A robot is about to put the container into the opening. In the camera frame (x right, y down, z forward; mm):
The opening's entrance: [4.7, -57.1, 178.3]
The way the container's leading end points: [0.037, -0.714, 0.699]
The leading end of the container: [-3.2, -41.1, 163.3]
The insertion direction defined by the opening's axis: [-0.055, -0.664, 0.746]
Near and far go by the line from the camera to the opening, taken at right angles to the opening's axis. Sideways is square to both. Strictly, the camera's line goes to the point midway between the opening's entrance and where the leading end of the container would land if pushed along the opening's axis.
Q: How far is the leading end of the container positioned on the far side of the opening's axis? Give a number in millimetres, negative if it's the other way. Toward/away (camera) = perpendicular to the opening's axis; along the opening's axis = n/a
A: 0.8

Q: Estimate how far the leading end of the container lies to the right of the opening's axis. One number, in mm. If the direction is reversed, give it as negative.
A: -9.3

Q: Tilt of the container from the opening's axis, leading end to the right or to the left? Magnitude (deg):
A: 6 degrees right

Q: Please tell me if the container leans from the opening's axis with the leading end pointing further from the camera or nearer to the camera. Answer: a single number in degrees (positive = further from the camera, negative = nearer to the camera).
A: -3
